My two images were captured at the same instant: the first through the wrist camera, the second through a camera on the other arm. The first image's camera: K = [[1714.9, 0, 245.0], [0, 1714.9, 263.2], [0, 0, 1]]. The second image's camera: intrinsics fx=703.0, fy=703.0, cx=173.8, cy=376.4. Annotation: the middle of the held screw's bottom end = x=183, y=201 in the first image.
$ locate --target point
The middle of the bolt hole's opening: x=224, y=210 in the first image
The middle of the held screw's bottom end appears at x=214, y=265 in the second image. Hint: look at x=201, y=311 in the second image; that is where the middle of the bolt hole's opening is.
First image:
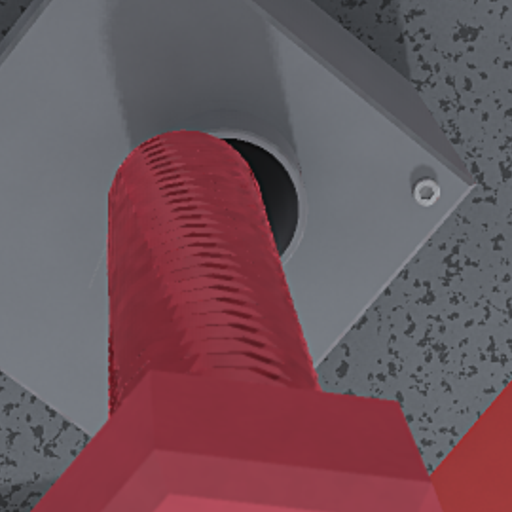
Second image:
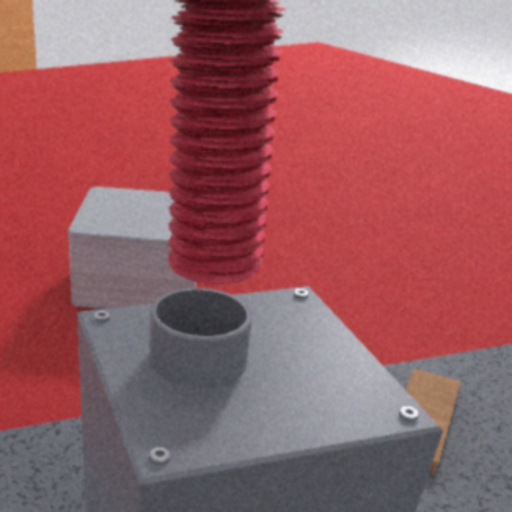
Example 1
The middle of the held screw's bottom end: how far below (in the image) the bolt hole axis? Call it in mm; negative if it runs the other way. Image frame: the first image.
-5.5

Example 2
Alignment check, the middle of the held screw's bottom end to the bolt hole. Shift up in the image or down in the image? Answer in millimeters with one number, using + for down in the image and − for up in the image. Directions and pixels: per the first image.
5.5

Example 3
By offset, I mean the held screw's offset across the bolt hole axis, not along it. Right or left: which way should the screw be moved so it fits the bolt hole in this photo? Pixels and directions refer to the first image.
right

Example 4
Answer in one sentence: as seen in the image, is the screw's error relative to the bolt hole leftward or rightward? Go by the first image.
Its error is leftward.

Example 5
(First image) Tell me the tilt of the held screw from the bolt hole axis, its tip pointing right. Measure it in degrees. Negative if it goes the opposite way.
-3

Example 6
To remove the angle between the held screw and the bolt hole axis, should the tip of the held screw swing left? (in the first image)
no

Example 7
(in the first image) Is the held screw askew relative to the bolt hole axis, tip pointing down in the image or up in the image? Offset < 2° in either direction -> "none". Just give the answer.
none

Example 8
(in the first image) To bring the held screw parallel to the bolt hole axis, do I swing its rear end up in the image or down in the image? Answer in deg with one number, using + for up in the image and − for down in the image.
1
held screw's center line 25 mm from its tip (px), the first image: x=192, y=260
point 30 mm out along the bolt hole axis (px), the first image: x=228, y=273
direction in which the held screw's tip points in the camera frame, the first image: [-0.07, -0.31, 0.95]
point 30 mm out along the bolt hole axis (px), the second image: x=211, y=184
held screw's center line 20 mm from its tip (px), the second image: x=219, y=168
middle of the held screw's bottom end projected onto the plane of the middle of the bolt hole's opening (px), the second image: x=209, y=329
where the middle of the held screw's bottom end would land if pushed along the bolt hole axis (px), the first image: x=184, y=172

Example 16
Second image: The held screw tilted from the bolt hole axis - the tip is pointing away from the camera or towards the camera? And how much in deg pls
3° towards

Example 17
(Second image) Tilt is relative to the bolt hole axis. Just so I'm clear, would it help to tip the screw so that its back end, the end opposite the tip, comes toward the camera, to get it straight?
Yes
